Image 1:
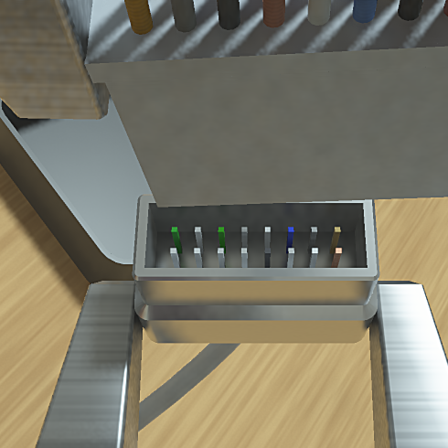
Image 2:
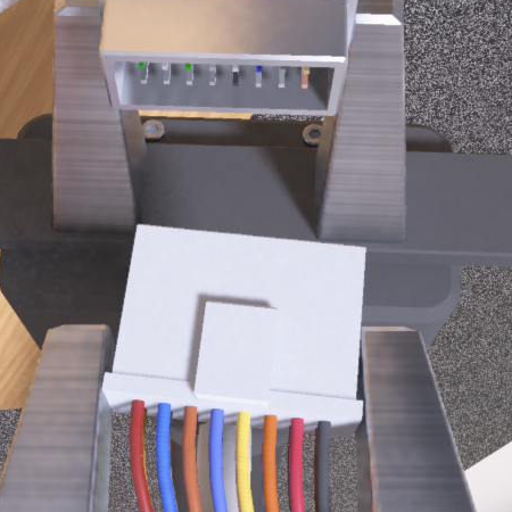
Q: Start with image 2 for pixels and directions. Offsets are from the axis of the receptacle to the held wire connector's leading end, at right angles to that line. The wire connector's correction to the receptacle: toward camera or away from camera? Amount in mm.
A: Toward camera, 2.8 mm.

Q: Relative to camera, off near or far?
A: Far

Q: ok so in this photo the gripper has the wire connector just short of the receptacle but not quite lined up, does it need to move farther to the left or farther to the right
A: farther to the left

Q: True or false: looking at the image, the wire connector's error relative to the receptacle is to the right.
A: True

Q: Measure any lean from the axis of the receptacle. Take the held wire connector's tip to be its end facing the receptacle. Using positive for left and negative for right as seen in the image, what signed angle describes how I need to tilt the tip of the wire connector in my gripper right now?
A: 4°

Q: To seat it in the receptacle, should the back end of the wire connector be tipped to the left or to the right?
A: right

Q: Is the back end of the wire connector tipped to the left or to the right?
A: left
